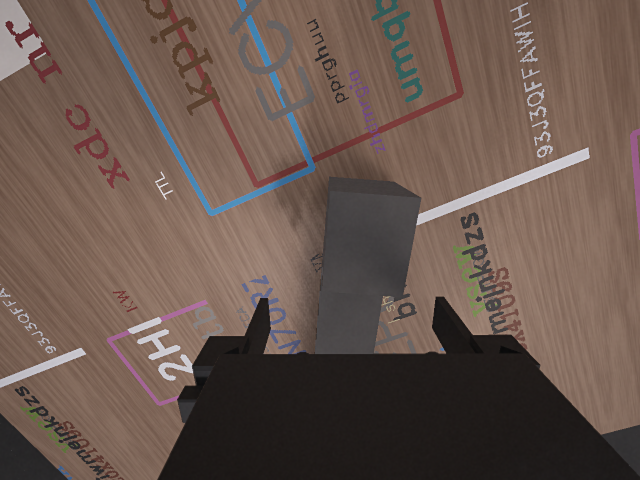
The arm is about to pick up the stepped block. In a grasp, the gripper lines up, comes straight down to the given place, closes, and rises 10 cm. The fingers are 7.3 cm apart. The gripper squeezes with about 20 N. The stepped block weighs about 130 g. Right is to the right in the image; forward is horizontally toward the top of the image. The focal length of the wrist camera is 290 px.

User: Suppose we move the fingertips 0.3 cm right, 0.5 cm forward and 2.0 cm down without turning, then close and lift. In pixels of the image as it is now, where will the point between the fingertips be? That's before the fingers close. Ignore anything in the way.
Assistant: [353, 282]

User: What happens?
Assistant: It's held firmly, and lifts cleanly.

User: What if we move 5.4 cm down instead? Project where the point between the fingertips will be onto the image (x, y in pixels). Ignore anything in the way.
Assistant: [343, 264]

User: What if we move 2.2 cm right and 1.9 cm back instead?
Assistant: [396, 347]

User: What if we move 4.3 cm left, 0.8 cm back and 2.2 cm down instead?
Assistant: [266, 301]

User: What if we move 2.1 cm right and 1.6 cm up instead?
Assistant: [407, 335]
